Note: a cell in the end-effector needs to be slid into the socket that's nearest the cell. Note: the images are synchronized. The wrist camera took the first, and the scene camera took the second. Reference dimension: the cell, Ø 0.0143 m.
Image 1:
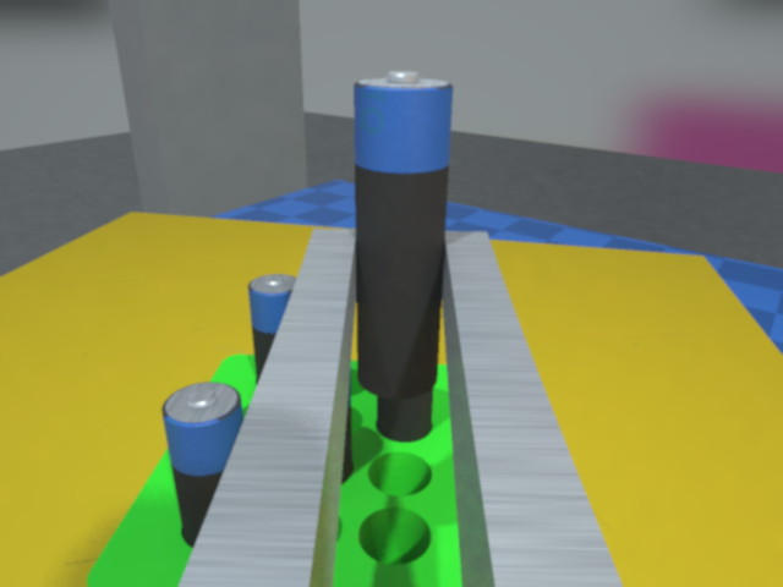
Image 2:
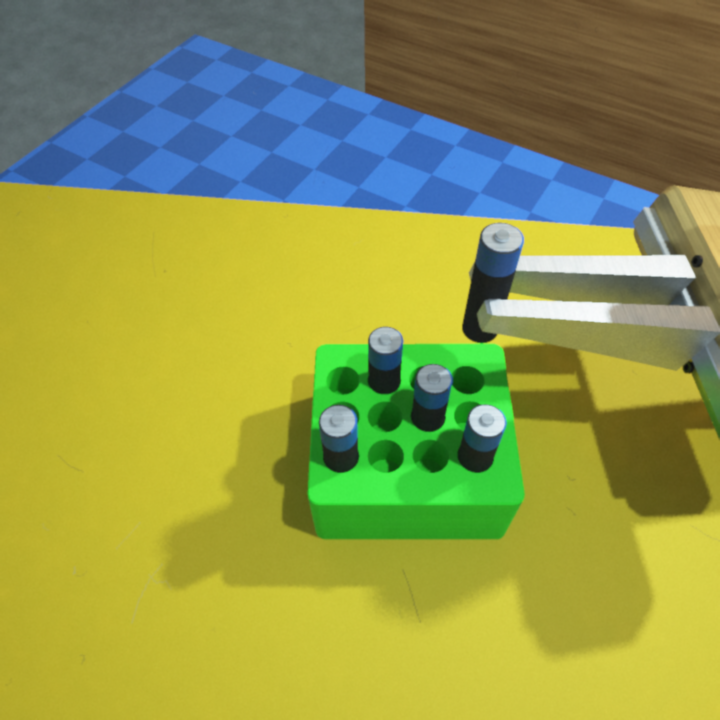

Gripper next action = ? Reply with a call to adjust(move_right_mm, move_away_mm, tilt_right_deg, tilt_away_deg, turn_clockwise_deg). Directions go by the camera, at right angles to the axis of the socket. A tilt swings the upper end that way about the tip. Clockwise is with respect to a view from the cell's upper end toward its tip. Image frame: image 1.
adjust(0.3, 0.0, 0, 0, 0)
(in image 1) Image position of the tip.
(397, 378)
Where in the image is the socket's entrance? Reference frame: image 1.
(394, 534)
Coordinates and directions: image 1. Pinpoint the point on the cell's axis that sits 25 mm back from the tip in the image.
(400, 246)
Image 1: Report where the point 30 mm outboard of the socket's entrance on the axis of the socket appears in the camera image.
(397, 414)
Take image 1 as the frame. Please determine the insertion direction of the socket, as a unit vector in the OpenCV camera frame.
[-0.02, 0.91, 0.42]
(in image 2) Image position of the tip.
(479, 329)
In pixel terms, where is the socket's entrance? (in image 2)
(467, 379)
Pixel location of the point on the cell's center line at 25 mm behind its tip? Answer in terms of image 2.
(490, 287)
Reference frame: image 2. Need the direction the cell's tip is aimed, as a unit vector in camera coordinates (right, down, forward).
[0.02, 0.56, 0.83]
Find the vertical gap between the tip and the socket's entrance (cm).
3.8
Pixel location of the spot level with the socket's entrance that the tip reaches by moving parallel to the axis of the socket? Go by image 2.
(467, 380)
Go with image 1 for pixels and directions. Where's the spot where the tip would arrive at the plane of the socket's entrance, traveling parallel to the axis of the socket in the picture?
(393, 534)
